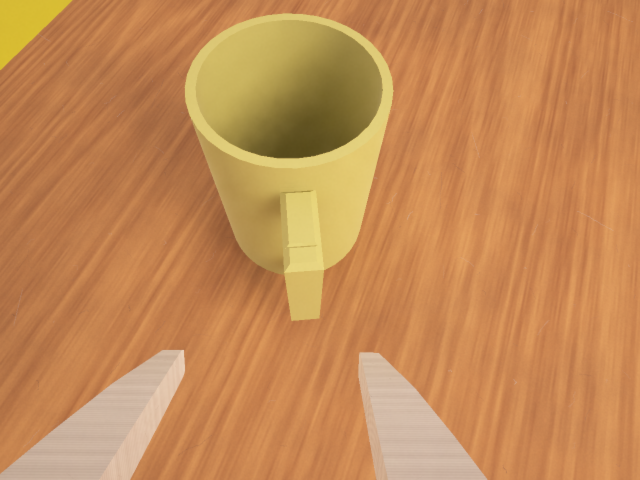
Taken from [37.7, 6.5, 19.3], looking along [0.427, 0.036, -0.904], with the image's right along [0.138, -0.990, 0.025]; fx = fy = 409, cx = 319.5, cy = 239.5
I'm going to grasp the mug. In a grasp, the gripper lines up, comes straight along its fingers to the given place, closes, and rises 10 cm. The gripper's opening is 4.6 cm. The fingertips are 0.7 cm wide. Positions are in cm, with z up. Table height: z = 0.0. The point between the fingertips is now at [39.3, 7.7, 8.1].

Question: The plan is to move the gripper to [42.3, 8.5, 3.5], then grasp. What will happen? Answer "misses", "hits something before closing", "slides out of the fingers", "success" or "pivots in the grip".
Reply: success

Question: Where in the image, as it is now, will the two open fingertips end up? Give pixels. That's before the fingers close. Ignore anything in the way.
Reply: [217, 297] and [332, 299]
